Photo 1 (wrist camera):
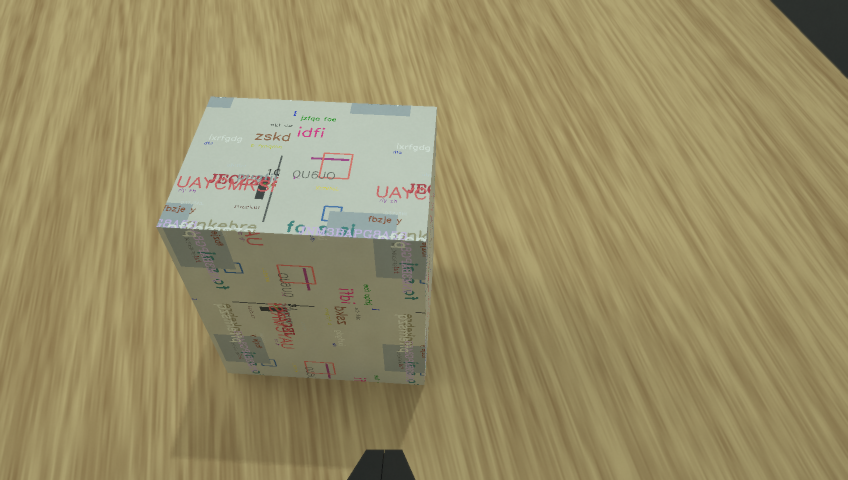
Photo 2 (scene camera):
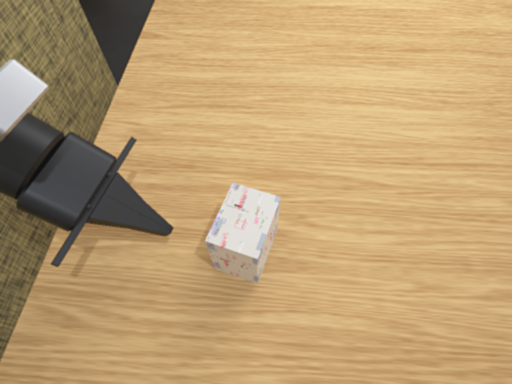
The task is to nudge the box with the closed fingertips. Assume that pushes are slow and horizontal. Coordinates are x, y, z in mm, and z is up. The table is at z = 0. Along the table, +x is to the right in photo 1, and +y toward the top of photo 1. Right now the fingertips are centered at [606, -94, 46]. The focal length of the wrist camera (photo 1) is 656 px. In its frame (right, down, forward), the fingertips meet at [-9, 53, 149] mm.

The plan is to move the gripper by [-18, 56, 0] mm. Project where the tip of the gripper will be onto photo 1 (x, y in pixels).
[329, 273]

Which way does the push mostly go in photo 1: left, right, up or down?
up

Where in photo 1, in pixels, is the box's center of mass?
[324, 250]

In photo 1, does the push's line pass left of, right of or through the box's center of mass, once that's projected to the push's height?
Through it

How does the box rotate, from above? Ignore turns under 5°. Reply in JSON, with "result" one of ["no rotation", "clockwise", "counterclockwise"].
{"result": "no rotation"}
